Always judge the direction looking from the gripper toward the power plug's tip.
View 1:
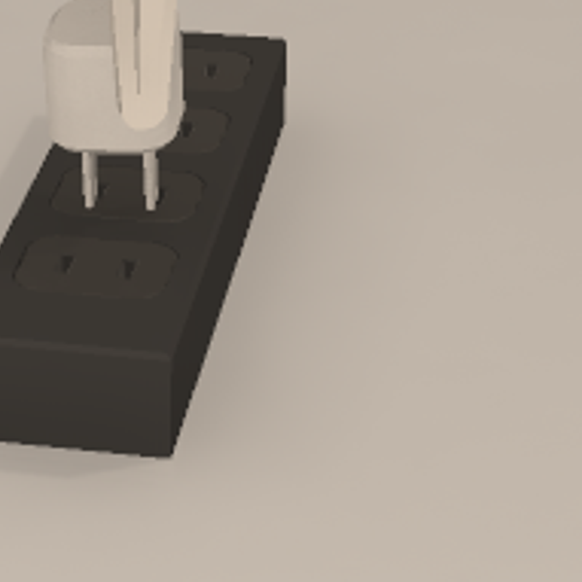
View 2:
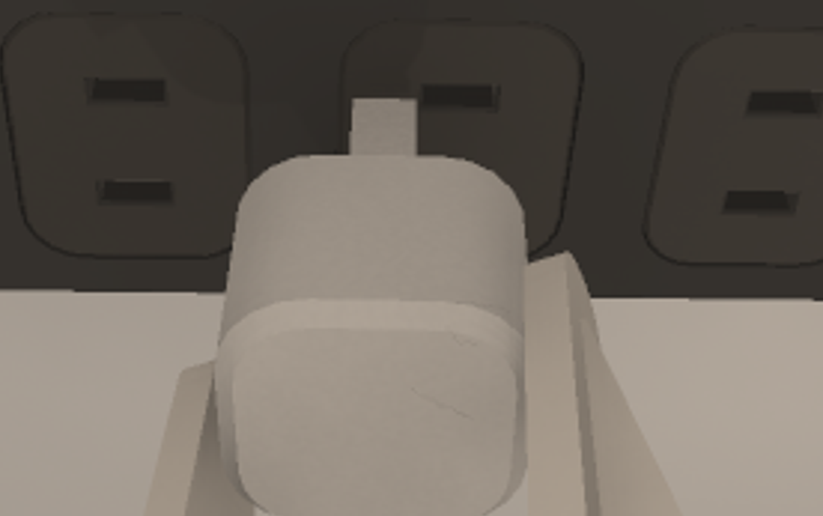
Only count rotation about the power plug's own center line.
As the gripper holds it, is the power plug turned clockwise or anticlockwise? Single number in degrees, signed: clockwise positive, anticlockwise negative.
24
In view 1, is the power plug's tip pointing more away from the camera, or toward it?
Away
